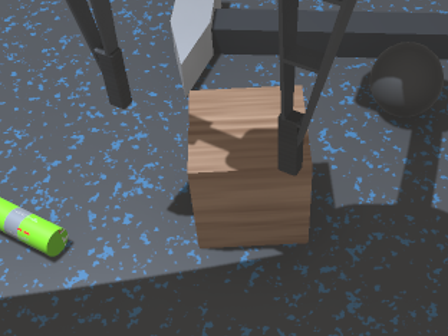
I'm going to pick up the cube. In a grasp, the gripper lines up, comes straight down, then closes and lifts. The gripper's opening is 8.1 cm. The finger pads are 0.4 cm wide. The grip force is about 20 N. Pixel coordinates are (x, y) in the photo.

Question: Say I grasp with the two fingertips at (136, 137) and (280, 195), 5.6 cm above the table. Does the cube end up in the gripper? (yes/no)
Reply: no
